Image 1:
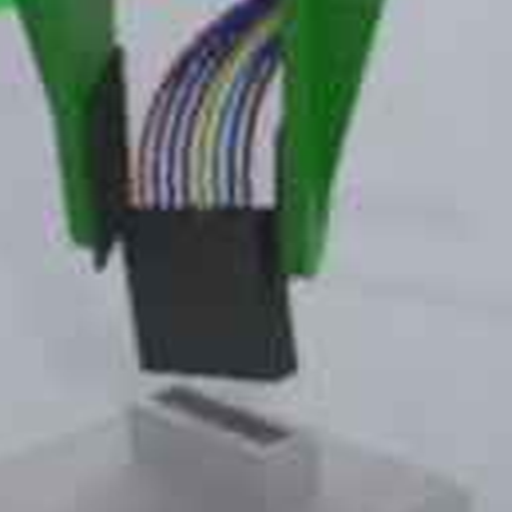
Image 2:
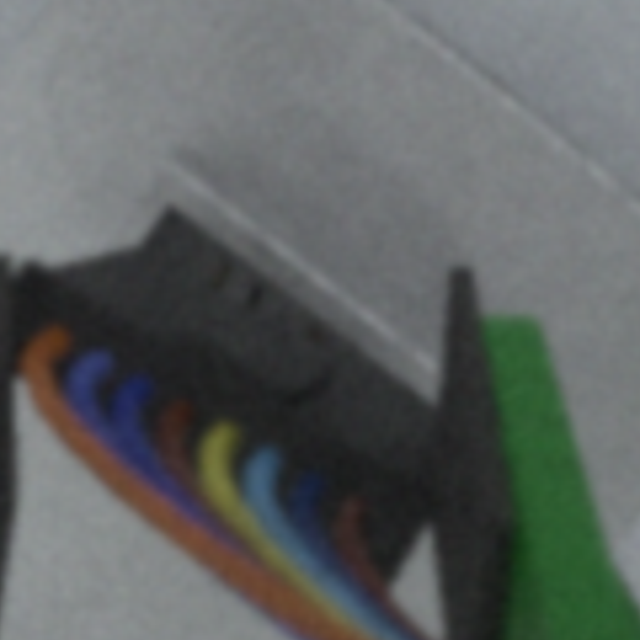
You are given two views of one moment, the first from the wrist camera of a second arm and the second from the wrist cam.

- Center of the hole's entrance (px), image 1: (220, 415)
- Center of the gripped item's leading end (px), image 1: (218, 373)
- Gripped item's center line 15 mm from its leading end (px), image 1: (202, 261)
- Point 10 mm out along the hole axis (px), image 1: (217, 344)
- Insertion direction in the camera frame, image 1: [0.01, 0.89, 0.46]
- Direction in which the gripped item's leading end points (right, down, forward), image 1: [0.11, 0.93, 0.35]
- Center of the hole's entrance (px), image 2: (292, 351)
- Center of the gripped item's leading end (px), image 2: (285, 372)
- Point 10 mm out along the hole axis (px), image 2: (281, 387)
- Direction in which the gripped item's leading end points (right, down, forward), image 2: [0.09, -0.17, 0.98]
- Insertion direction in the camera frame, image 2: [-0.03, -0.26, 0.96]
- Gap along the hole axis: 6 mm
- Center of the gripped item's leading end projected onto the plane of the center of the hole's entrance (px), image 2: (292, 351)
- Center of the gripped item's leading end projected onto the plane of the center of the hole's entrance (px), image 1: (220, 415)
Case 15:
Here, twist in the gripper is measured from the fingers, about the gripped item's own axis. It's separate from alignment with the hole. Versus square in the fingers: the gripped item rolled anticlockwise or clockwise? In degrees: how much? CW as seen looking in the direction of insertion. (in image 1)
26° clockwise
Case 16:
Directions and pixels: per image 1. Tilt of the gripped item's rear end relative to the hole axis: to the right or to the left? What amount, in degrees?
6° left
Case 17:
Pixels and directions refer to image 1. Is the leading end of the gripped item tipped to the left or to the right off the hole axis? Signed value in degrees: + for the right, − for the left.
6
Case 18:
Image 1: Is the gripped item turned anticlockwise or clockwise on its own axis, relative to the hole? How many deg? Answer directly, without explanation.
10° anticlockwise
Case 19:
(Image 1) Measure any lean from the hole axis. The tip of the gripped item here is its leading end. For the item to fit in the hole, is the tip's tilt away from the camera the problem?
No
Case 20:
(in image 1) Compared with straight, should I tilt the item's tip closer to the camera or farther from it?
Farther from the camera.
